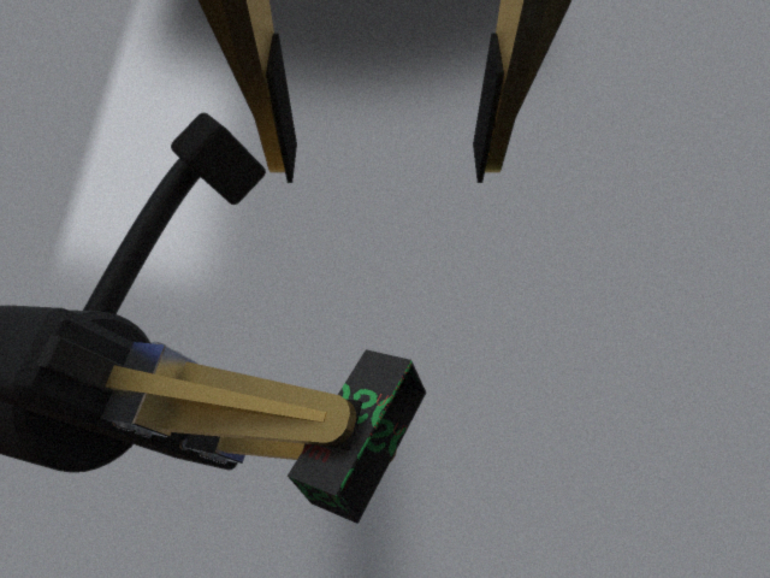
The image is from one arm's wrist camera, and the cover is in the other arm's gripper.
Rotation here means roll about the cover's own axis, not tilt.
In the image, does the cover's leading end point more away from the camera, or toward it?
Toward
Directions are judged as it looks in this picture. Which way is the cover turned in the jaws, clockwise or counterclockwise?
Clockwise
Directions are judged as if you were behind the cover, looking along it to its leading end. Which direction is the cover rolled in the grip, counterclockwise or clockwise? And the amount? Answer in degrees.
Counterclockwise, 17.0°
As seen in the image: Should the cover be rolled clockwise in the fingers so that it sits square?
No
